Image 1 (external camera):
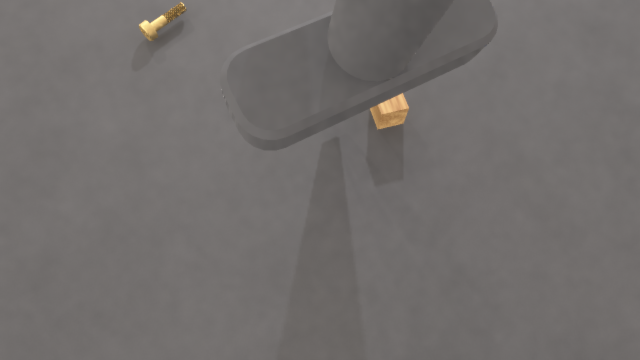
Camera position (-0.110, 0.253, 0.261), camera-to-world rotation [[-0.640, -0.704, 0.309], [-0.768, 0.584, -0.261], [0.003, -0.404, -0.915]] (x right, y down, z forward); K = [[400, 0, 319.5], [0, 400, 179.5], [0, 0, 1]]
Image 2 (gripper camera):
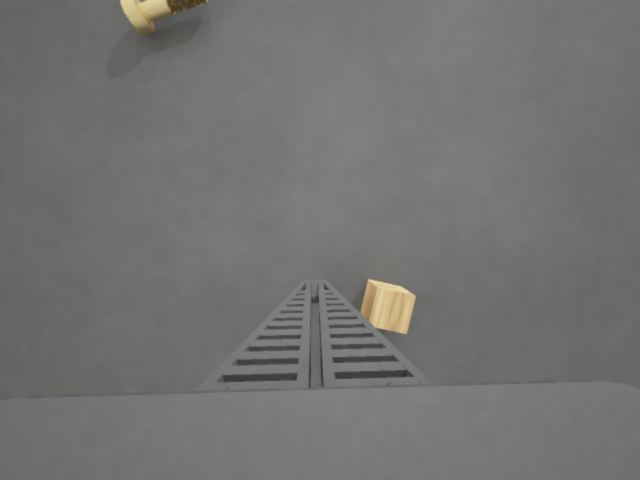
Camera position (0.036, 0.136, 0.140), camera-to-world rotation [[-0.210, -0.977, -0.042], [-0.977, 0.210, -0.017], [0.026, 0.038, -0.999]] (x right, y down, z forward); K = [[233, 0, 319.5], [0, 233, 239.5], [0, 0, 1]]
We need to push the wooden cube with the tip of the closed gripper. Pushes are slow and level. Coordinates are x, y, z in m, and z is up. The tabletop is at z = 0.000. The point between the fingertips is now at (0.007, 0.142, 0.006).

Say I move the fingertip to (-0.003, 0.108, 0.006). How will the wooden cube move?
It slides, and turns clockwise by about 20° (seen from above).
